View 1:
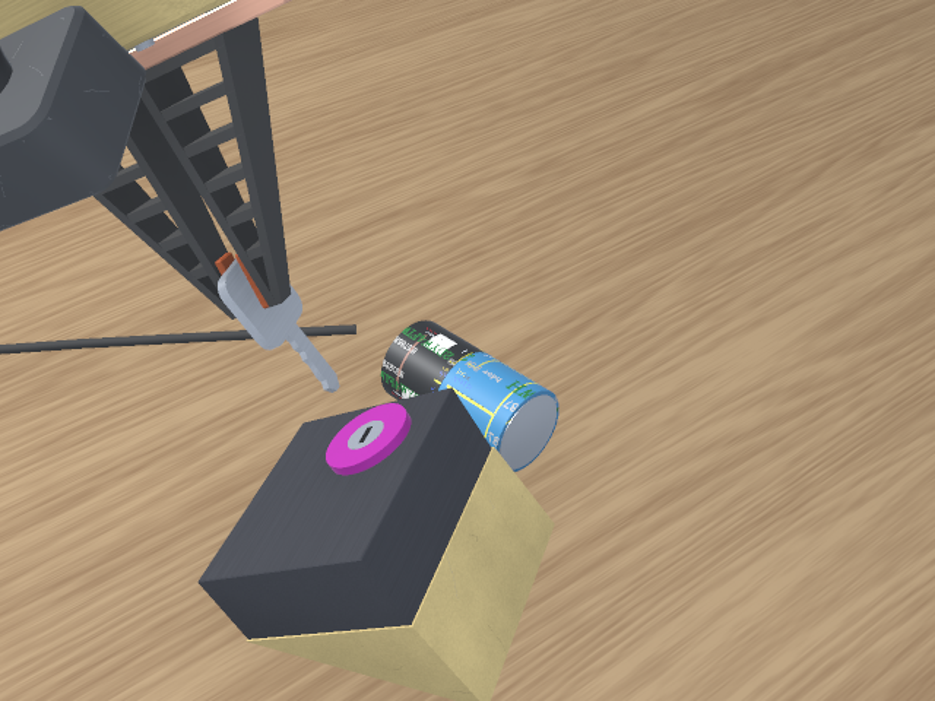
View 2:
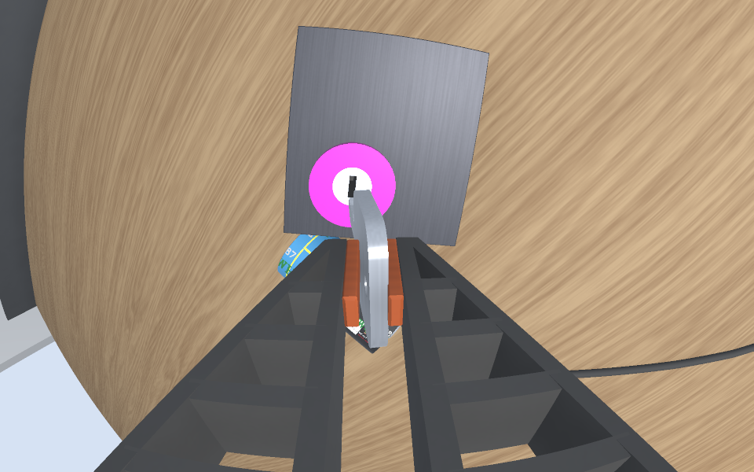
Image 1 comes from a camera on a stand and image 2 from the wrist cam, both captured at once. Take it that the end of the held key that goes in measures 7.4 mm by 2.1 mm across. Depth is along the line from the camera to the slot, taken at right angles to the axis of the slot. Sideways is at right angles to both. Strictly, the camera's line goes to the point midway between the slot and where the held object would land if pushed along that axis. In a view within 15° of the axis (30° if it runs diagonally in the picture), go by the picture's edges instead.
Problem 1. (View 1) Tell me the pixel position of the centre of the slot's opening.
[365, 434]
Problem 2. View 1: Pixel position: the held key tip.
[335, 389]
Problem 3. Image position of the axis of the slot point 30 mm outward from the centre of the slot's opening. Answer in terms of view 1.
[313, 362]
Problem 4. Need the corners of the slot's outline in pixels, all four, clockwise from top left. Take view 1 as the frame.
[367, 427], [373, 426], [363, 442], [357, 443]
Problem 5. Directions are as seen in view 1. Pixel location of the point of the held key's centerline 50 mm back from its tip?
[234, 263]
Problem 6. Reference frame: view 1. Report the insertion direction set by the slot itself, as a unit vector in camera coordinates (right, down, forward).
[0.48, 0.76, 0.43]
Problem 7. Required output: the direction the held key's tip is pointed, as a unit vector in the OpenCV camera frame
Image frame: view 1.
[0.54, 0.75, 0.39]
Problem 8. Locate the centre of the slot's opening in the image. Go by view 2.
[352, 186]
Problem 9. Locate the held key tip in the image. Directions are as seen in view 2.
[352, 205]
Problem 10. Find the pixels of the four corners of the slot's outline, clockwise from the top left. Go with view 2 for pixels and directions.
[349, 175], [356, 176], [354, 197], [347, 197]
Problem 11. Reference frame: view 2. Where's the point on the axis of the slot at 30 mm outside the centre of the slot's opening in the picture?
[353, 216]
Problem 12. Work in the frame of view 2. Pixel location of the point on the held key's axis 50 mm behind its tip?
[379, 301]
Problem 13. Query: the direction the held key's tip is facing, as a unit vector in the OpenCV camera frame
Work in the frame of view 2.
[-0.15, -0.39, 0.91]
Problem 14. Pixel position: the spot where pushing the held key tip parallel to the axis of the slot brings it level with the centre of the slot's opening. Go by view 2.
[351, 189]
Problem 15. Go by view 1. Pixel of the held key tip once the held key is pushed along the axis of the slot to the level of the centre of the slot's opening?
[366, 432]
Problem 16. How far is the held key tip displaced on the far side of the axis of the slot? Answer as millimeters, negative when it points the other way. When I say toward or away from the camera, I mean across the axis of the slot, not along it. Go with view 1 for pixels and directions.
+0.6
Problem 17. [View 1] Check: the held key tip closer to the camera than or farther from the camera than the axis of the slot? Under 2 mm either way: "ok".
ok
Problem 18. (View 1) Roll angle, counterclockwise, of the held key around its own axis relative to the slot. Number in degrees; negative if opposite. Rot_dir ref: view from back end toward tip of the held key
+8
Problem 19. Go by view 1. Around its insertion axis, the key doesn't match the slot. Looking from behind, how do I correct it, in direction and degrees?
Clockwise by 8°
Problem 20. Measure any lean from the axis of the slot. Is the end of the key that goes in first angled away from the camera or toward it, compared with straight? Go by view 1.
toward
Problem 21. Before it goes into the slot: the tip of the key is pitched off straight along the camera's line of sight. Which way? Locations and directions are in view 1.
Toward the lens
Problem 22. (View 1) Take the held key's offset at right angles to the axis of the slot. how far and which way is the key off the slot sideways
0.7 mm right
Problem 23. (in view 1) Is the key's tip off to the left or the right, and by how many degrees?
The right, 3°
